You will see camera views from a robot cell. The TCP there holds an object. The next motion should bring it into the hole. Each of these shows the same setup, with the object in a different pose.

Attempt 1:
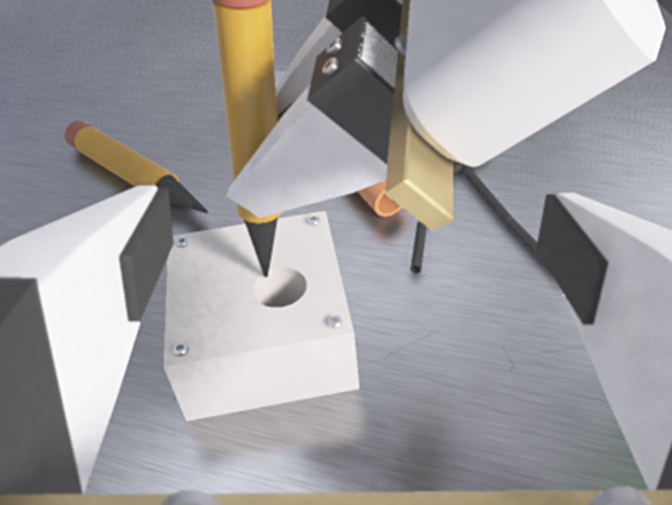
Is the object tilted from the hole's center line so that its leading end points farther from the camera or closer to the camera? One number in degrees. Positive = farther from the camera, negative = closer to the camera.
-1

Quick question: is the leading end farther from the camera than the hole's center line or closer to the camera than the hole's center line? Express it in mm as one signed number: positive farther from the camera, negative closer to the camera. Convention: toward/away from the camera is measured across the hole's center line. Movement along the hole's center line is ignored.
6.2
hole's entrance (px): (279, 287)

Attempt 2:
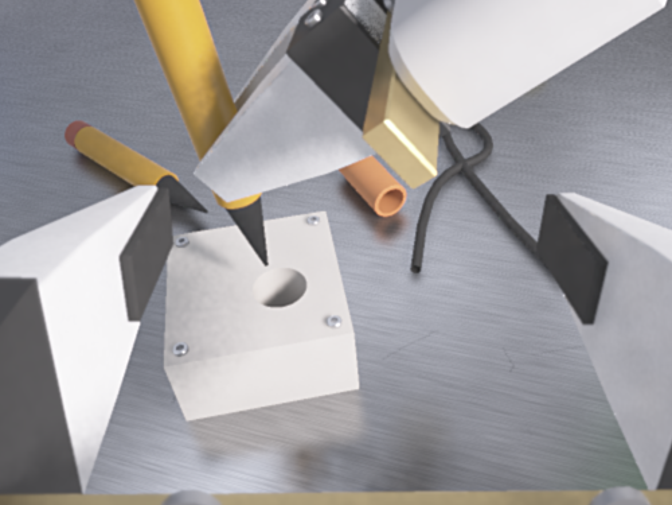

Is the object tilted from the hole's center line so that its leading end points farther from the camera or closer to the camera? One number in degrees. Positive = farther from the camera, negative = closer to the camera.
-3

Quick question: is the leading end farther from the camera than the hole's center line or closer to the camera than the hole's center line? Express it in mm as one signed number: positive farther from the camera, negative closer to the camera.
-1.1
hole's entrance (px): (279, 287)

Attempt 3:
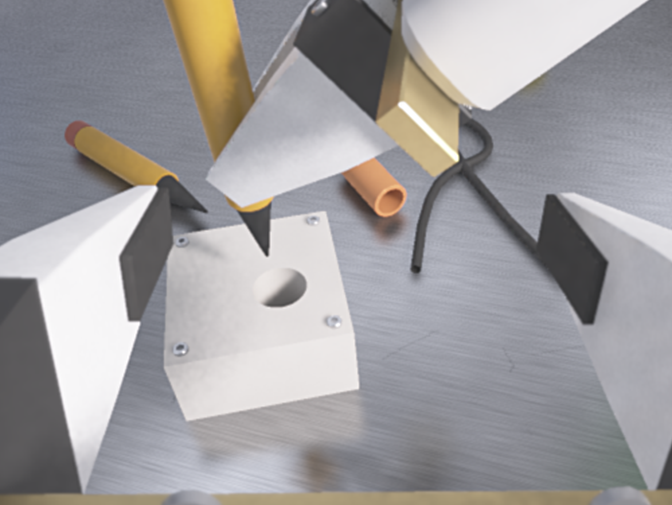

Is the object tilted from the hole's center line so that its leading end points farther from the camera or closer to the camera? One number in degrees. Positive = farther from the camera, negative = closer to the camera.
8

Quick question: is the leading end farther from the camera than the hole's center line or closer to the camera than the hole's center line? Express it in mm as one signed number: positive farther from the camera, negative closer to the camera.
0.7
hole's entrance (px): (279, 287)

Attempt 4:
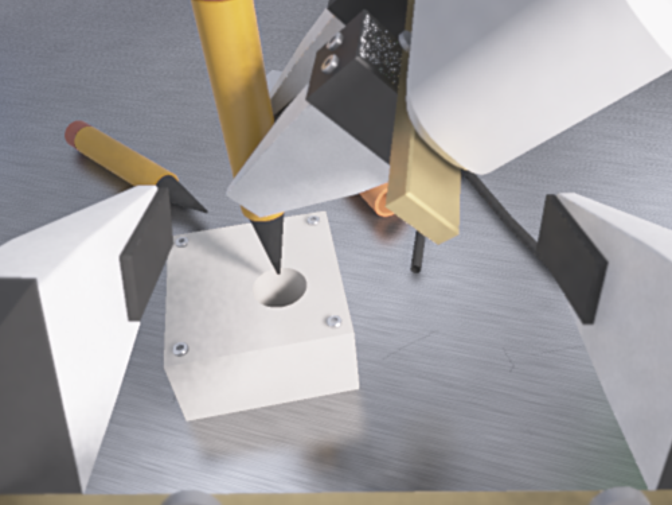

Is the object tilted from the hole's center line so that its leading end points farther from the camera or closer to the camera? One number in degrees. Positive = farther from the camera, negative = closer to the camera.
0

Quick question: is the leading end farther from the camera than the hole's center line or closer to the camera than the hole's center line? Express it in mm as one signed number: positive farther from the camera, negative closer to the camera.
0.6
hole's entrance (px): (279, 287)

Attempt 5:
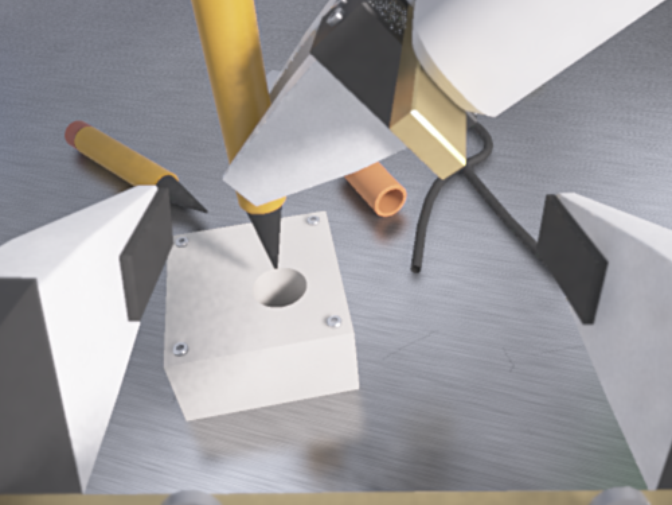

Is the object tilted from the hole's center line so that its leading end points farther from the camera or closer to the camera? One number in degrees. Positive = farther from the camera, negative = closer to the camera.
0

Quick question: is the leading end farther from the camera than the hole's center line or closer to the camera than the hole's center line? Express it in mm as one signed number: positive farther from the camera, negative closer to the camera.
0.0
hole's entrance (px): (279, 287)

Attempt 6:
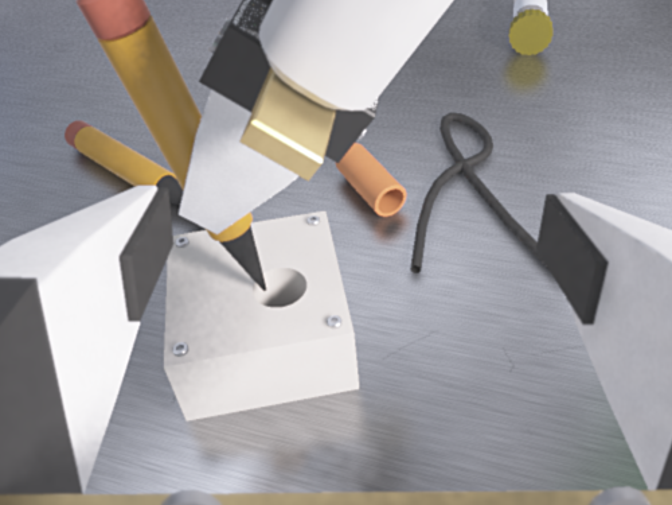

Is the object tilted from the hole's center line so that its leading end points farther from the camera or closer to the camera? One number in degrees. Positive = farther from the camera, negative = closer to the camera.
-4

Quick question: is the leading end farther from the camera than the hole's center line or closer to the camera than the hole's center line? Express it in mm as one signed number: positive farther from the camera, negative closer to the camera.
-0.1
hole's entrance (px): (279, 287)
